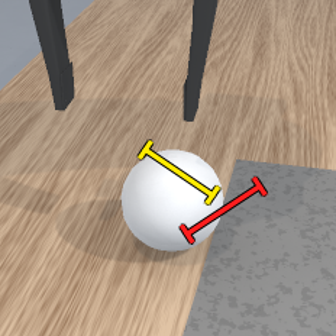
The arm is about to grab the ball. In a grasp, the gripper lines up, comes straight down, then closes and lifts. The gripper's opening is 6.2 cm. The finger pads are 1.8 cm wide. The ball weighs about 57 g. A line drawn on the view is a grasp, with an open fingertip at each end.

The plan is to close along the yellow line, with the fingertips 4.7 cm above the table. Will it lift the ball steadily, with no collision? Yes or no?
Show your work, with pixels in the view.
Open fingertips: [145, 149] and [212, 195]
Way in: clear.
The fingers overlap it by 1.0 cm from their tips.
They meet a corner or a slope.
That's too steep for friction to hold.
Answer: No
